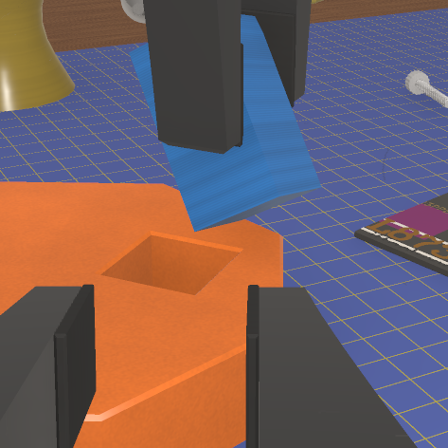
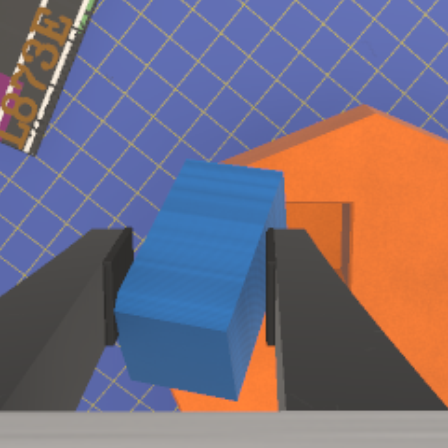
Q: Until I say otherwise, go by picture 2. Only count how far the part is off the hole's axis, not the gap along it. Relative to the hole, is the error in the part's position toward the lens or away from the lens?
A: Toward the lens
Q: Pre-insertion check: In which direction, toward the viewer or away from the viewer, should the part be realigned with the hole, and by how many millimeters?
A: Away from the viewer, 15.9 mm
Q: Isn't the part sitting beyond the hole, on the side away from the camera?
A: No
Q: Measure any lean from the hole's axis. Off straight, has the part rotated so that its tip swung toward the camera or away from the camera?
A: Toward the camera
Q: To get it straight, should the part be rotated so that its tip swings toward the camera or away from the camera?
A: Away from the camera
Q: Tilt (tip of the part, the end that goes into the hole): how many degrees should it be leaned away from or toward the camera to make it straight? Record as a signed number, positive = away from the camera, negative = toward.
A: 30°
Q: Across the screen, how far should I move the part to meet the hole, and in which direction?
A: 15.7 mm to the right
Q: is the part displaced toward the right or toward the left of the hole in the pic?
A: toward the left
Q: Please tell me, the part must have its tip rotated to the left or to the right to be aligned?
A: To the left.
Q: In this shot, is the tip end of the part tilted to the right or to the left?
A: It's tilted to the right.
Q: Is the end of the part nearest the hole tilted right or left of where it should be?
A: right
